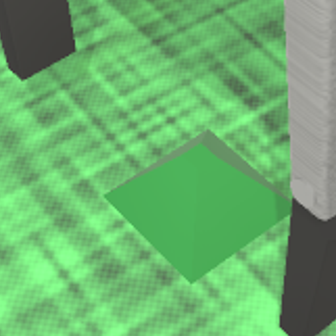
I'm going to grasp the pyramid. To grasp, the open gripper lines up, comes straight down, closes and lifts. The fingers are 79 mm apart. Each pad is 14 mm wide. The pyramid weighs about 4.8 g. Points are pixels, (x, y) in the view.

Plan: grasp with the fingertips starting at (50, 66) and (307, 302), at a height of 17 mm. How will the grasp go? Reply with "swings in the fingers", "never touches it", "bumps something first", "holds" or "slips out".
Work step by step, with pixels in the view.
Way in: clear.
Between the pads: nothing. They close 2 mm short of it.
Answer: never touches it
